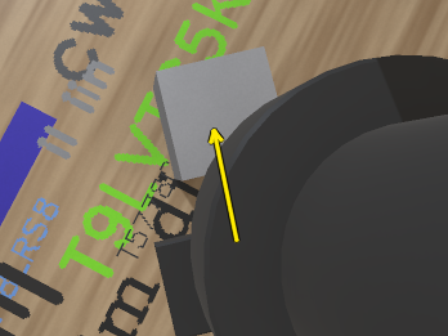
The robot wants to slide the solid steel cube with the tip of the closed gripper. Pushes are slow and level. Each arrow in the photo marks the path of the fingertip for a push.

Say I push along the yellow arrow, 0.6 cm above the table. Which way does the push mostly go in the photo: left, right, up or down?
up

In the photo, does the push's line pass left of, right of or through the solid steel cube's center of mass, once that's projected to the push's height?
Through it

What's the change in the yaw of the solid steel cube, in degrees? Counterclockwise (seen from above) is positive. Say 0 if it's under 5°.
0
